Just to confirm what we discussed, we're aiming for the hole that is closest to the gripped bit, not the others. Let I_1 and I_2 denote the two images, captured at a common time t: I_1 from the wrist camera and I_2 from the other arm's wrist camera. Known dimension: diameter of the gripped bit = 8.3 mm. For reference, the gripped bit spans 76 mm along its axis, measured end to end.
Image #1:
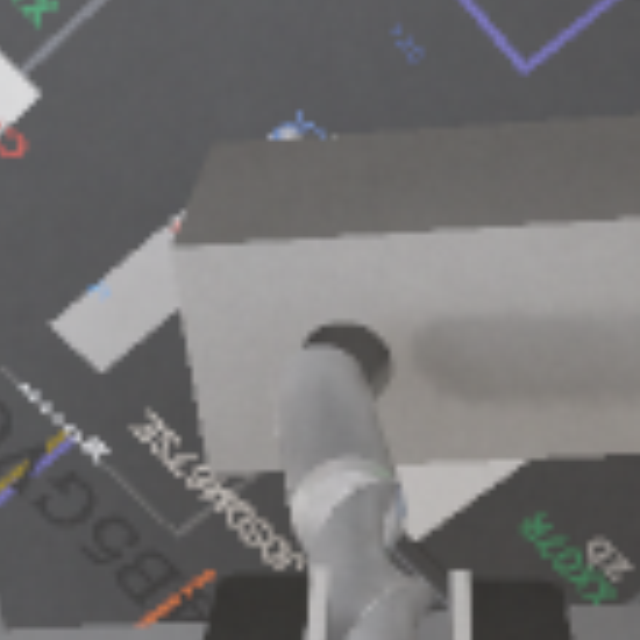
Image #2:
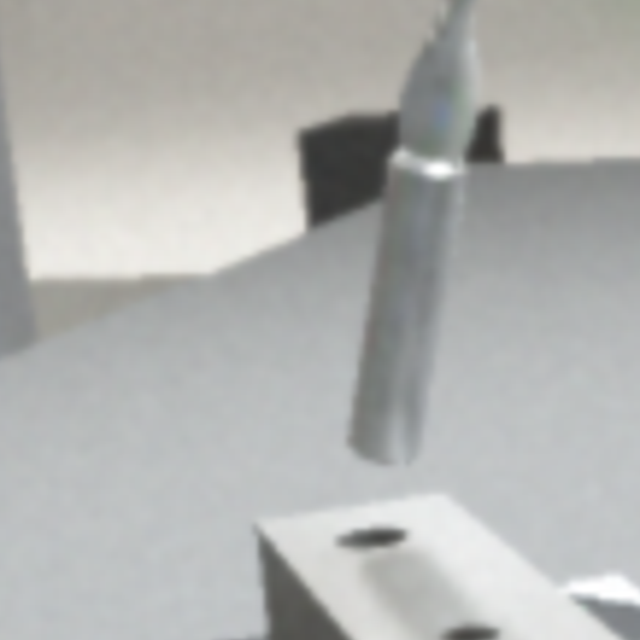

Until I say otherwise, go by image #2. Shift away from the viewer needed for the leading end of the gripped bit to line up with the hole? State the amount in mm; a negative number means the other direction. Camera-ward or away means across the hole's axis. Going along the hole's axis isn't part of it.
-2
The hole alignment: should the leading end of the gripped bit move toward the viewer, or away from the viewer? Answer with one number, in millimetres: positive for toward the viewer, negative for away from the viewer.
+2
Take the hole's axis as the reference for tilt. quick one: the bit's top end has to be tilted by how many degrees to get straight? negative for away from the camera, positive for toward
-9°
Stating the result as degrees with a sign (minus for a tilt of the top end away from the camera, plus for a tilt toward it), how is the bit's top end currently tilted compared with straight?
+9°
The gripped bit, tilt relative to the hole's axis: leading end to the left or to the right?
left
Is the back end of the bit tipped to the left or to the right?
right
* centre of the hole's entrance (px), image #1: (345, 365)
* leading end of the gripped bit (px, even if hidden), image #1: (319, 389)
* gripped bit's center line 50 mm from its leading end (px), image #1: (368, 593)
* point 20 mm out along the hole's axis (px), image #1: (321, 474)
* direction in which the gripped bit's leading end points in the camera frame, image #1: [-0.10, -0.37, 0.92]
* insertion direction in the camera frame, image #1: [0.07, -0.56, 0.82]
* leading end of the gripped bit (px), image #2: (382, 453)
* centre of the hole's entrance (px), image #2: (371, 537)
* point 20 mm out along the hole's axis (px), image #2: (355, 364)
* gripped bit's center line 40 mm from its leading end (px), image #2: (439, 101)
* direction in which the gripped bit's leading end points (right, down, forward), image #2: [-0.14, 0.88, 0.45]
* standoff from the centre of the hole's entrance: 9 mm
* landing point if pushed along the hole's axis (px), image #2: (389, 532)
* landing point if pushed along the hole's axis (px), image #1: (330, 342)
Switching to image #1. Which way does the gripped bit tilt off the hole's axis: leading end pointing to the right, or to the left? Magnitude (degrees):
left, 7°
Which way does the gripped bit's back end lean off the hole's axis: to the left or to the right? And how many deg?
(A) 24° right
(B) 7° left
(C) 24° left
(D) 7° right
D
